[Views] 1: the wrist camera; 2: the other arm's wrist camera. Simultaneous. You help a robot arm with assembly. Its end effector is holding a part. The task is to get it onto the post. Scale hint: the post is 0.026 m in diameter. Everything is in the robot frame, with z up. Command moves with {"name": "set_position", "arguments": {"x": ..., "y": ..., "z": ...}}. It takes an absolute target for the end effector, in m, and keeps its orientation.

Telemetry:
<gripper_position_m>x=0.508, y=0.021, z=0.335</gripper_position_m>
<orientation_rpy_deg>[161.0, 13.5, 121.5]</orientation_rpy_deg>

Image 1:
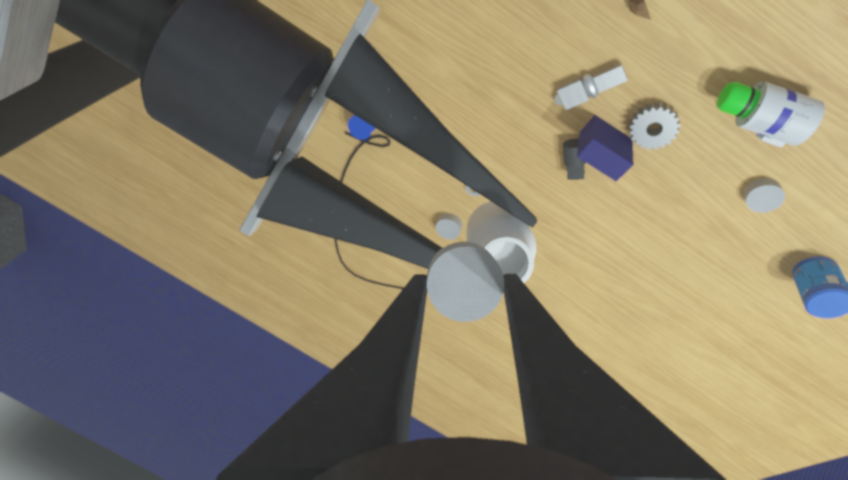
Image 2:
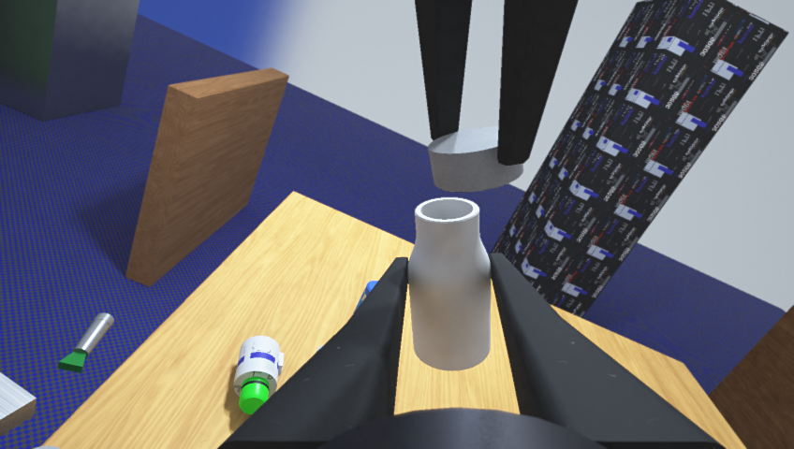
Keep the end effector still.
{"name": "set_position", "arguments": {"x": 0.508, "y": 0.021, "z": 0.335}}
